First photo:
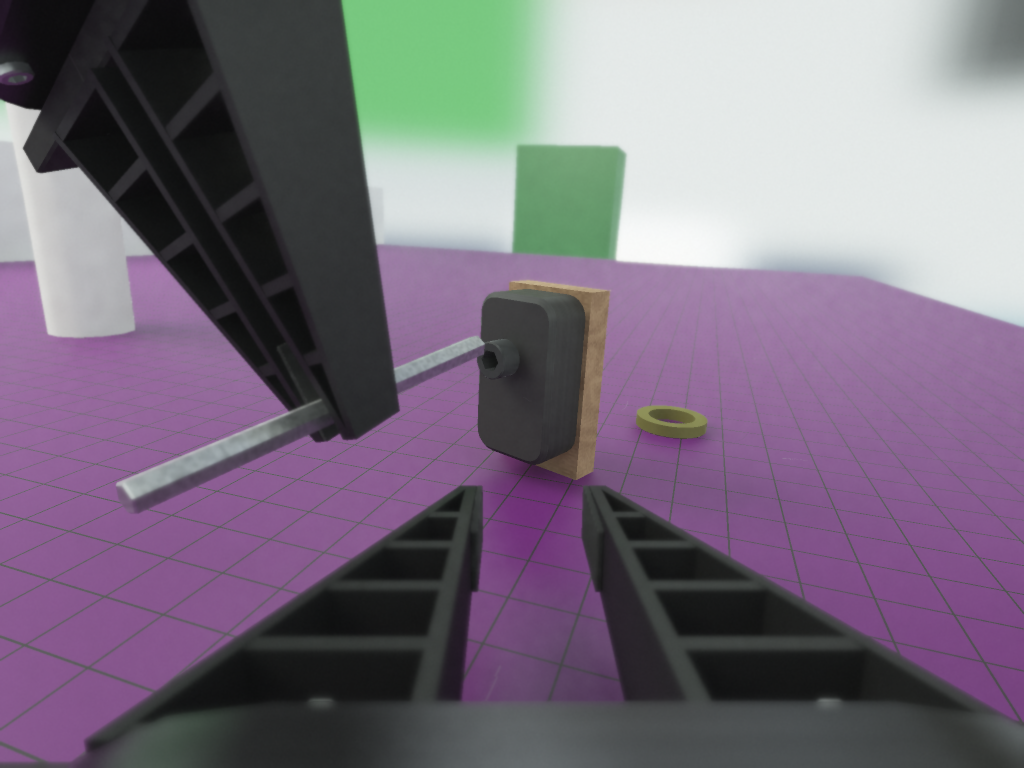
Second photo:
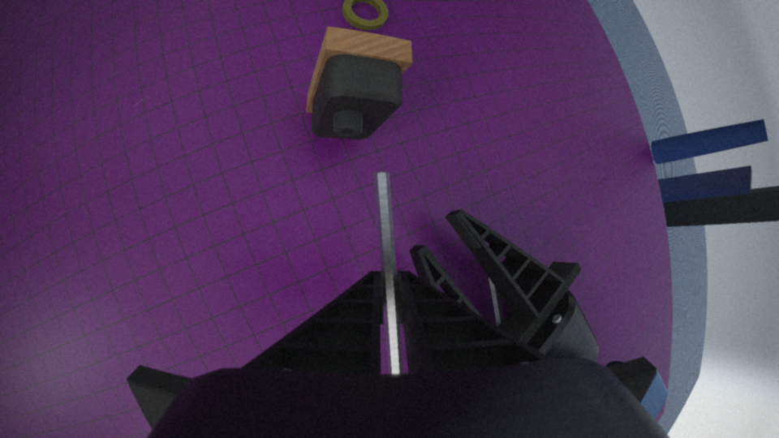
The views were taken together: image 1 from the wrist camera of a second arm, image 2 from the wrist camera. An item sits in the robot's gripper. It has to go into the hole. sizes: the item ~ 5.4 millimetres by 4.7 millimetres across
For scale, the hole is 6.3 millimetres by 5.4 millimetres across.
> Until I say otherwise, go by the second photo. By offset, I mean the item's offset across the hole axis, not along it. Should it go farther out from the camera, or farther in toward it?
Farther out from the camera, 5 mm.

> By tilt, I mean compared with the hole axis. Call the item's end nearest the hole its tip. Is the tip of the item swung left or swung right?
It's swung left.

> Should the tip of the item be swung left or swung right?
It should be swung right.

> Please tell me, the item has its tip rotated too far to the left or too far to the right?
Too far to the left.

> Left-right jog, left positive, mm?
12 mm

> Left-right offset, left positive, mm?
-12 mm

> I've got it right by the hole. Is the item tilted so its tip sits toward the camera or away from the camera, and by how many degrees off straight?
Tip toward the camera, 8°

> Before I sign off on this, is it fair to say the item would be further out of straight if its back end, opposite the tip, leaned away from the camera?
Yes
